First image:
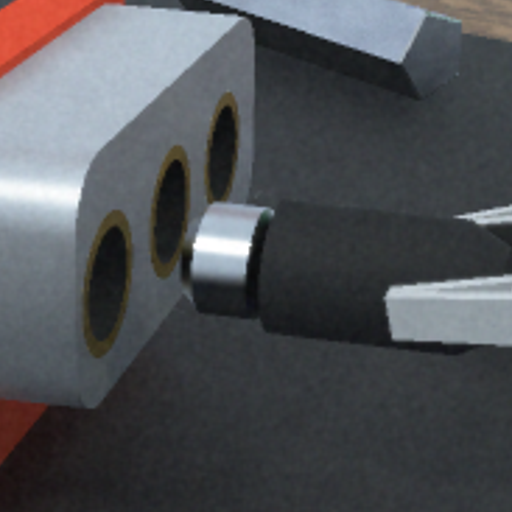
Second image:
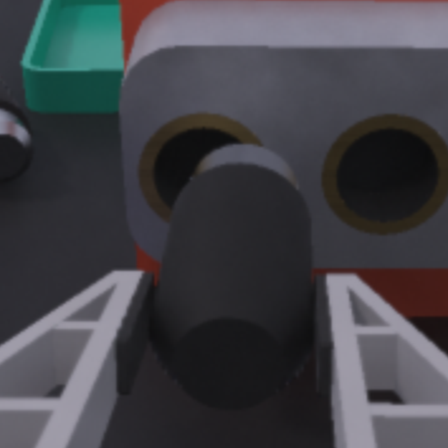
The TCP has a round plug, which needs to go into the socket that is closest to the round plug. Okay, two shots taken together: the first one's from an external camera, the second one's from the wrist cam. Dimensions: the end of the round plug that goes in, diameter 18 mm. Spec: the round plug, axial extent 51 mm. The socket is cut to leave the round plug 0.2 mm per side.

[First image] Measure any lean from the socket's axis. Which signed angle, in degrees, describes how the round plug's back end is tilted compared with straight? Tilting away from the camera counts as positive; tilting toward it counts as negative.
-2°

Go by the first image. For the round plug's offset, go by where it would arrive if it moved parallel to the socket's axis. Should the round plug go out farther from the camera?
No

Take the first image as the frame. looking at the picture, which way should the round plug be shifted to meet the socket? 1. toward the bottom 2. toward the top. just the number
1
